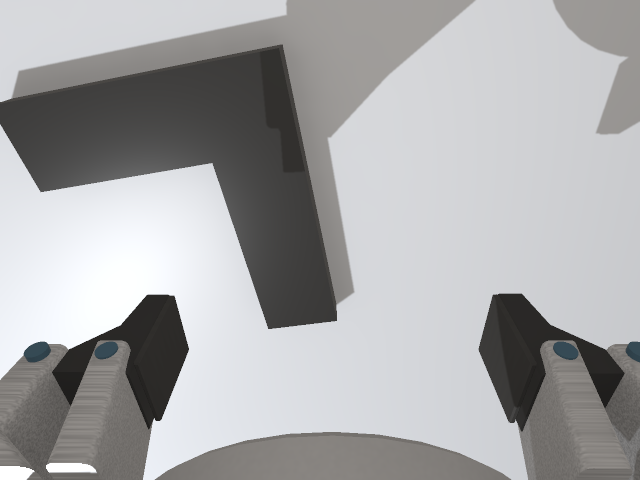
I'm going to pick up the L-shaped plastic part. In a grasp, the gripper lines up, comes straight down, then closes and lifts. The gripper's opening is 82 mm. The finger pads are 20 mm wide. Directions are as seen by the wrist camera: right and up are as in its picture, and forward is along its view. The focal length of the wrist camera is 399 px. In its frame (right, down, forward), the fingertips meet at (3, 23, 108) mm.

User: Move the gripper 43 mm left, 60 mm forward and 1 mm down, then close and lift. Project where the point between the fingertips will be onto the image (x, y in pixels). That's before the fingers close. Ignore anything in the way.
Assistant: (225, 296)

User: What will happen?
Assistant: A finger hits the L-shaped plastic part on the way in.

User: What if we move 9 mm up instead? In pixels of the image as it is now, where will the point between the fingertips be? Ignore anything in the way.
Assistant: (332, 289)

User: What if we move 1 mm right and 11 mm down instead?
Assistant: (335, 363)

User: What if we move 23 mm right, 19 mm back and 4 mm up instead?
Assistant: (438, 320)
